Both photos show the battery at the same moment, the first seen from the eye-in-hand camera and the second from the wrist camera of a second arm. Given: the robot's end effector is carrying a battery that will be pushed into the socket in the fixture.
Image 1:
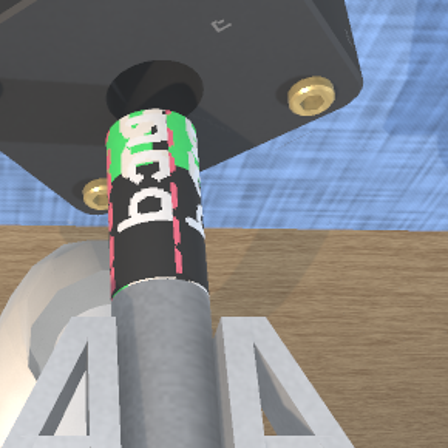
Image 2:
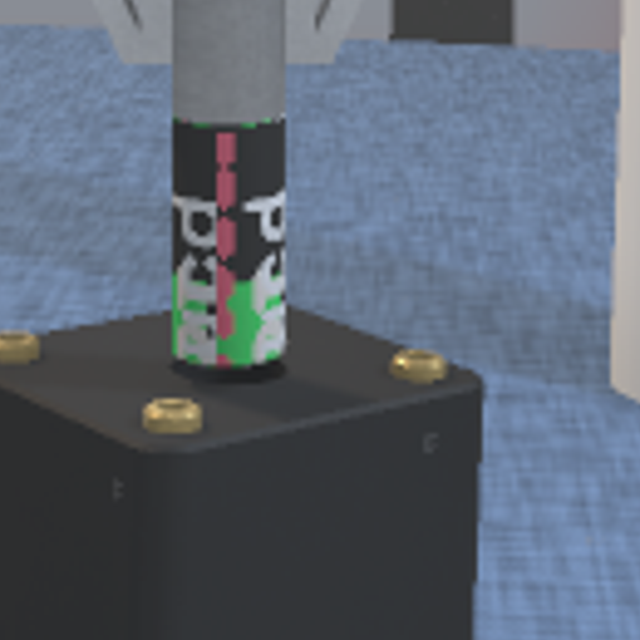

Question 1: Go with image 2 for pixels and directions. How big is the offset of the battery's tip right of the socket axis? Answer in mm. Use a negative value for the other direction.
-0.2

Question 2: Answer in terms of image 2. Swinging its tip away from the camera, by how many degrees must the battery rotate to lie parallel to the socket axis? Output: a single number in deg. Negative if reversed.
0

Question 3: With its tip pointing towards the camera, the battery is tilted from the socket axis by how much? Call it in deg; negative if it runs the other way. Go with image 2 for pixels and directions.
0

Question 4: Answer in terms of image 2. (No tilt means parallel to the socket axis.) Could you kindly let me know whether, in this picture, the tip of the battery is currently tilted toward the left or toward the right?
The tip is tilted toward the right.

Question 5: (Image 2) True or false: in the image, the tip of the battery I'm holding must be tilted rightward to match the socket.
False

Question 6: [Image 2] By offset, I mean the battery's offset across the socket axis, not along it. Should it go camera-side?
No.

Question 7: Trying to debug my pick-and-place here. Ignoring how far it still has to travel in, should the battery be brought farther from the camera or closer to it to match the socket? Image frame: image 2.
Farther

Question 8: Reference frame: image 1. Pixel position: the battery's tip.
(150, 136)

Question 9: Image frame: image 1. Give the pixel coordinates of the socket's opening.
(154, 95)

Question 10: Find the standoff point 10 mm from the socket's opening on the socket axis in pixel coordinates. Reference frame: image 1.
(162, 166)

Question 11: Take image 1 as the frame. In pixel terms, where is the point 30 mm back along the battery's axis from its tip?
(163, 369)

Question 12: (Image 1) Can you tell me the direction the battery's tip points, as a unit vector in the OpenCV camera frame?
[0.00, -0.91, 0.42]

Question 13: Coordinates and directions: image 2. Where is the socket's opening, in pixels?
(229, 367)

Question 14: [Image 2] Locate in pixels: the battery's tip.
(228, 352)

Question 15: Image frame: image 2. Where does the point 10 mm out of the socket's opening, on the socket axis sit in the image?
(233, 261)

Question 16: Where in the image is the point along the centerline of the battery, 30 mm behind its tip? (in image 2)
(228, 29)

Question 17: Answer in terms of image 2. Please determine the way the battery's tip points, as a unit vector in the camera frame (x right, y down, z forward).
[0.00, 1.00, 0.01]

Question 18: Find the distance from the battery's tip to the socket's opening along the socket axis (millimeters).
2.6 mm

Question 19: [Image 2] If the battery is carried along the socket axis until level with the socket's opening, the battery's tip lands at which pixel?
(227, 380)

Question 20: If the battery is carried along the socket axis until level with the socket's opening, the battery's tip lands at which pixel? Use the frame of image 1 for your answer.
(148, 119)

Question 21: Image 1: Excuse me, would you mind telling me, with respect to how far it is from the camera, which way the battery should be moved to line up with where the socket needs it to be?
Nearer the camera

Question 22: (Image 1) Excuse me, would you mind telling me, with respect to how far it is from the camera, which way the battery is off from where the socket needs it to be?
Too far from the camera
